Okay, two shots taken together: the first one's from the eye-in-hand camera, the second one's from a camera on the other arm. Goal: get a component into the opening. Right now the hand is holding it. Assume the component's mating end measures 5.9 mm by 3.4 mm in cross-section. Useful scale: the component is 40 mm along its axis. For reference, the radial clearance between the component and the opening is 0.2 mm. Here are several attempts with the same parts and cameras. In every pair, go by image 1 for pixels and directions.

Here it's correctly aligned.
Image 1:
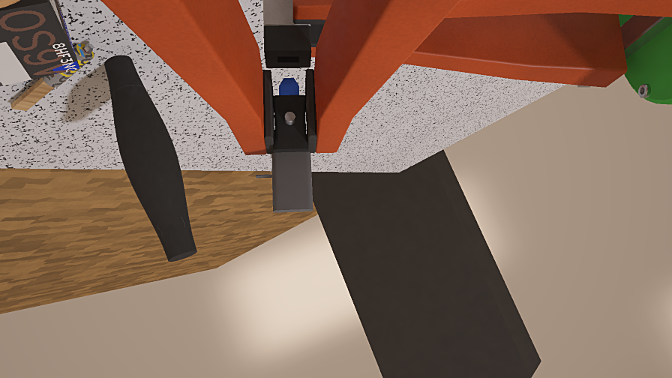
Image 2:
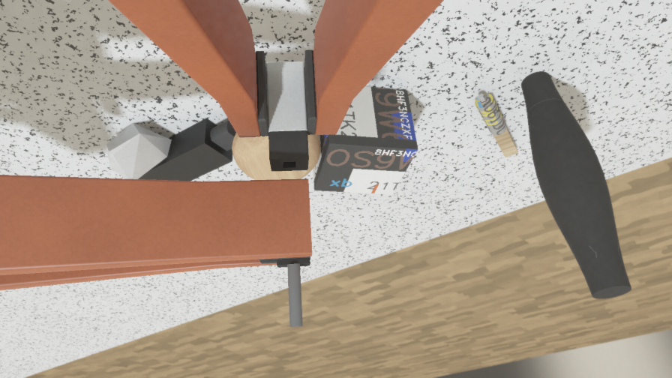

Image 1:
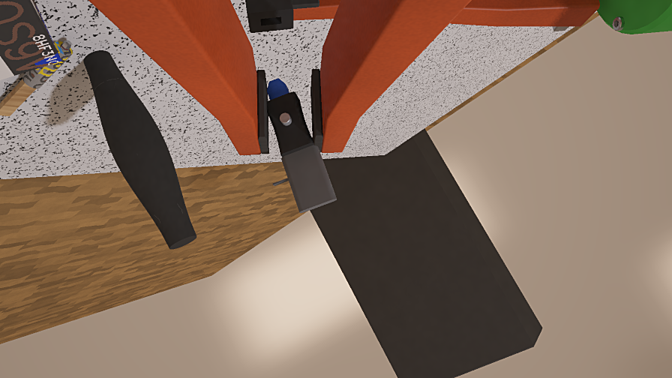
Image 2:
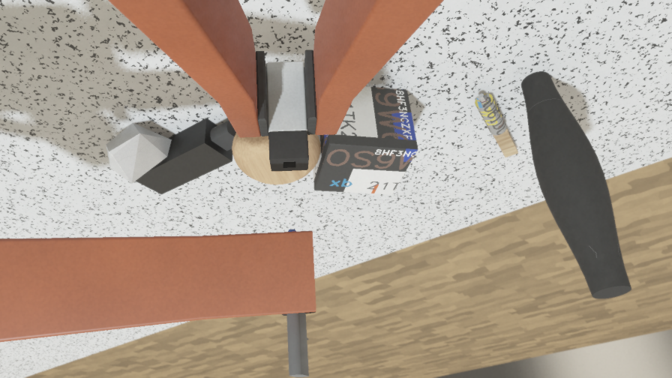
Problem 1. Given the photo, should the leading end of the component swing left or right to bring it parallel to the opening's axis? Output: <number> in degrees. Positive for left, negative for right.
-10

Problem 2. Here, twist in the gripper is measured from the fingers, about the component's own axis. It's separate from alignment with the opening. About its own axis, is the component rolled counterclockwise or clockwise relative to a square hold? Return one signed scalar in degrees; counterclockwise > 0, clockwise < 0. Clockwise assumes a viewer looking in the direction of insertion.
12

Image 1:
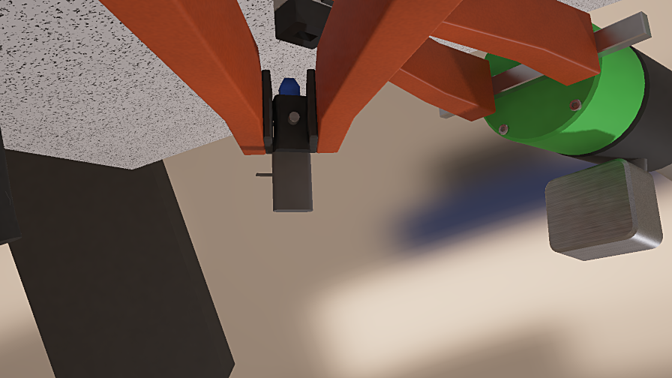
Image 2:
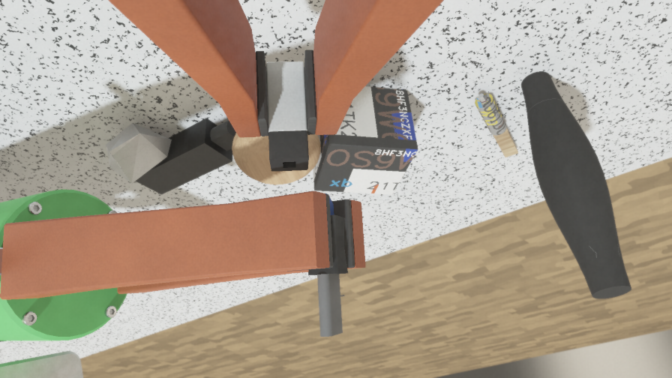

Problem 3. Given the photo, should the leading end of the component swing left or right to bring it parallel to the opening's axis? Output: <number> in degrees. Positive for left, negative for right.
2

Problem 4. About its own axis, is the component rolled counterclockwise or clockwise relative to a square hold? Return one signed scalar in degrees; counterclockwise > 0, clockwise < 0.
-11

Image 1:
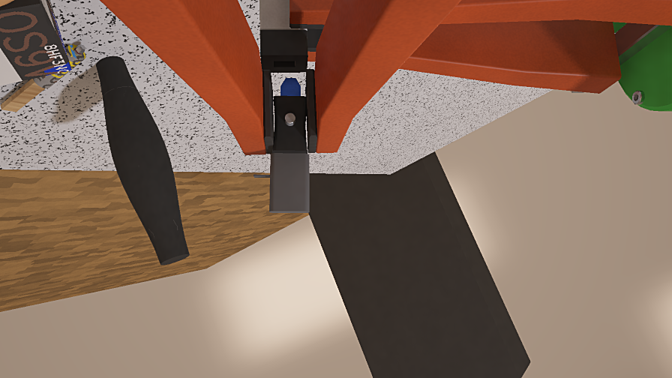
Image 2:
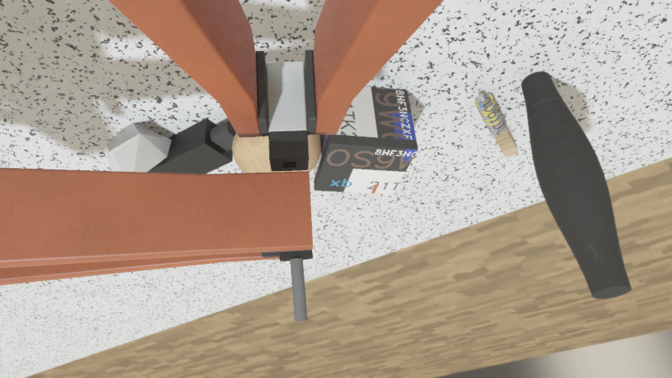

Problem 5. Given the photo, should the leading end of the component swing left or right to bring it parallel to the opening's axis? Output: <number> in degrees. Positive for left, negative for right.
2

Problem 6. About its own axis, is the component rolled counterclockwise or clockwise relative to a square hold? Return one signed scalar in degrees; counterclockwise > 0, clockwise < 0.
0

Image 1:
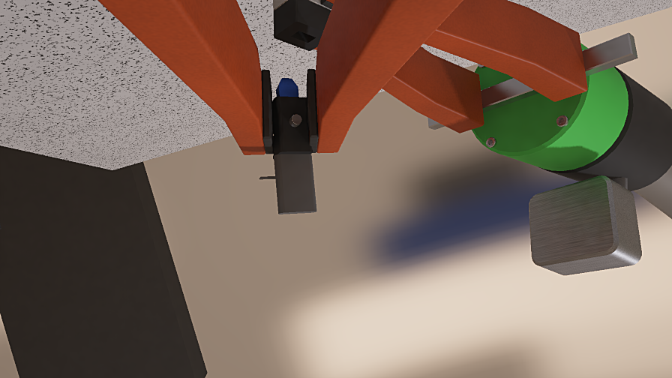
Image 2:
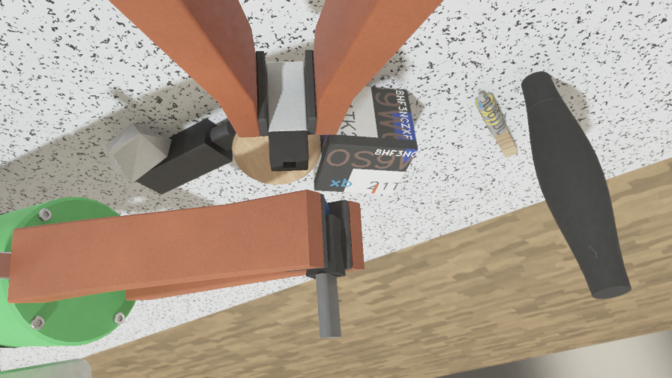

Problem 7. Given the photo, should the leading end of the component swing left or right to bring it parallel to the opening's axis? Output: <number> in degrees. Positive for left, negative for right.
-3

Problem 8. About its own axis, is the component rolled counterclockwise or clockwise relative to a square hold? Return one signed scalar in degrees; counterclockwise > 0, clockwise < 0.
-17

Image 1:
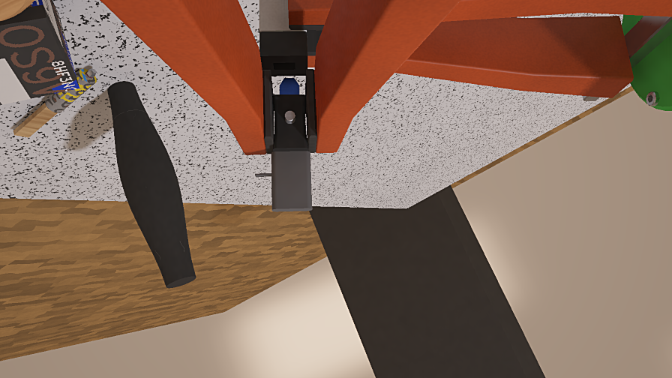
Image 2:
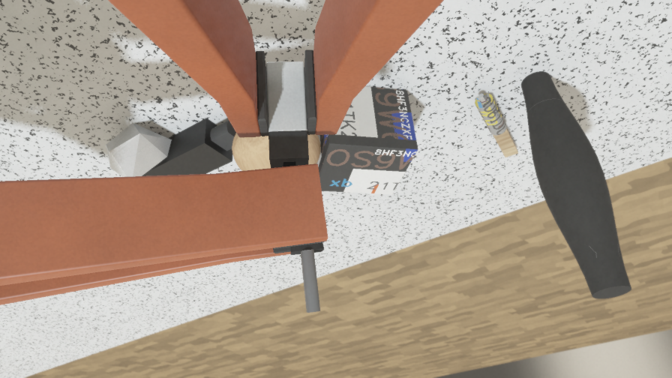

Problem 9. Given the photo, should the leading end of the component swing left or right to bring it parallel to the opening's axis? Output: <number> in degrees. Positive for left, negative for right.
0

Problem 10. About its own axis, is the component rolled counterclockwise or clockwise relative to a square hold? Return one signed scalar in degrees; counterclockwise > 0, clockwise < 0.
0
